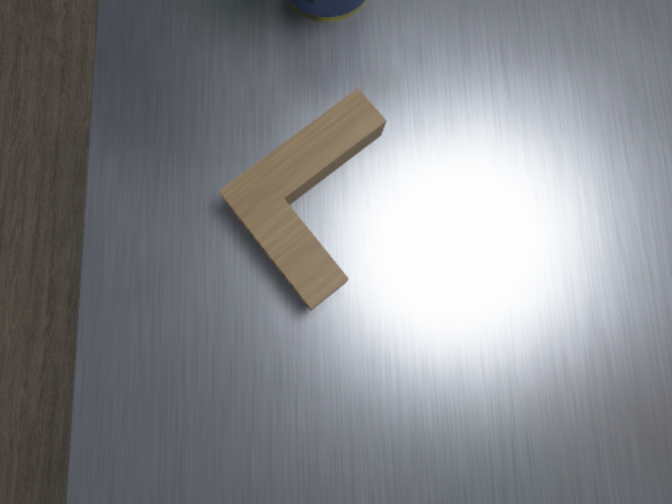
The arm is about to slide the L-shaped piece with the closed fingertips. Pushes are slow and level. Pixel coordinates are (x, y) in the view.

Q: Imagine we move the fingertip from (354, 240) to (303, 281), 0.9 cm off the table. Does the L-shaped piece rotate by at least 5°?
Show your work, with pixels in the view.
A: In the view, it goes mostly left.
The center of mass is at (301, 194).
The push's line passes below the center of mass.
Pushing left, below the center of mass, turns it clockwise.
Answer: Yes
